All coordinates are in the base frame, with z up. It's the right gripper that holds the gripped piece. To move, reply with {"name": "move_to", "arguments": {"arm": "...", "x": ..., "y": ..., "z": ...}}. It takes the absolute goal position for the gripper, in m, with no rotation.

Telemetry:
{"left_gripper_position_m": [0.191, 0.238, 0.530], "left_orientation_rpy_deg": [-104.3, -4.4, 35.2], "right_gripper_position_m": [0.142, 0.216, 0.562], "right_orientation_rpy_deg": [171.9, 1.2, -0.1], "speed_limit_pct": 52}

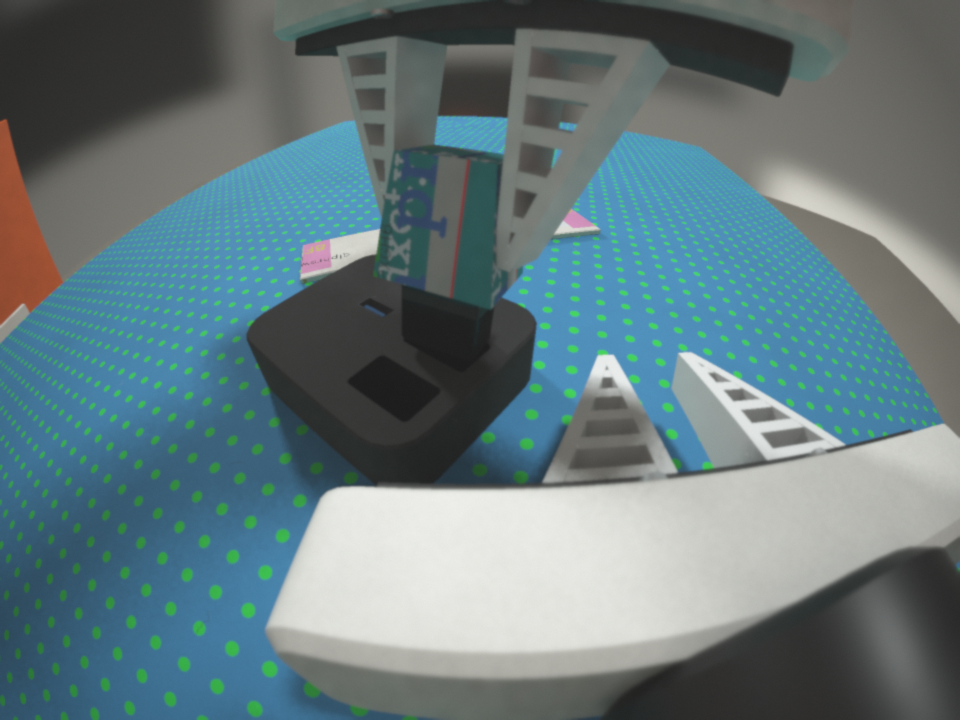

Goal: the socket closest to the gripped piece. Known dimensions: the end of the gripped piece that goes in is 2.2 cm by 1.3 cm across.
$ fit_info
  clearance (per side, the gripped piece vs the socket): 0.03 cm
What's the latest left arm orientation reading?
[-104.3, -4.4, 35.2]
